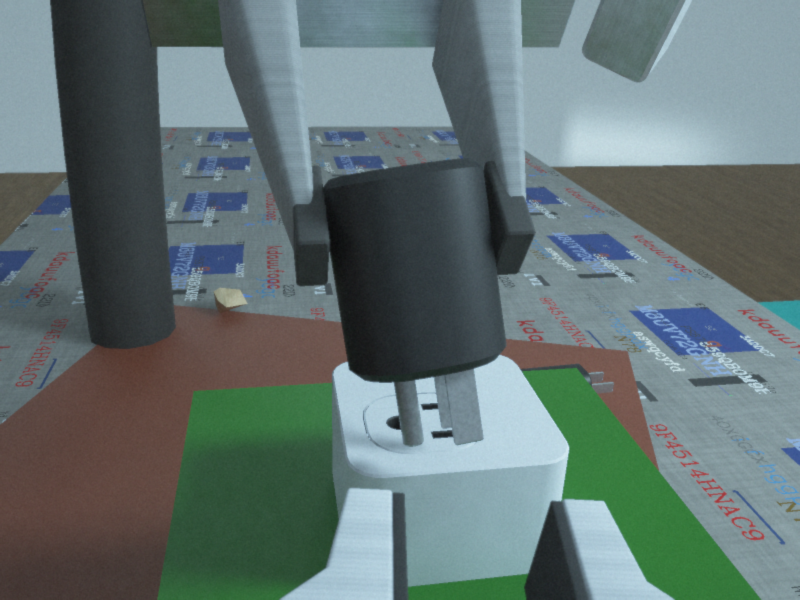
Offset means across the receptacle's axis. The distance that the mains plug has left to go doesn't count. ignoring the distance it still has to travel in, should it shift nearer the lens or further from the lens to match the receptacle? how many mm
further from the lens, 18.7 mm
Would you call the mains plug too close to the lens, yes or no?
Yes
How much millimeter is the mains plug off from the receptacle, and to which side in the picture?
4.4 mm to the right
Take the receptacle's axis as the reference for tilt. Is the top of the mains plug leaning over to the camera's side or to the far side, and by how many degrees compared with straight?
To the far side, 16 degrees.
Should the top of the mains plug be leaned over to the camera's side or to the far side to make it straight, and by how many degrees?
To the camera's side, 16 degrees.
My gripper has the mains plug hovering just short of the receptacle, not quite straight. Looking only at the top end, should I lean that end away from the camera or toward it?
Toward the camera.
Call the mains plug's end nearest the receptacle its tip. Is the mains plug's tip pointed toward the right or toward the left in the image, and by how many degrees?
Toward the right, 11°
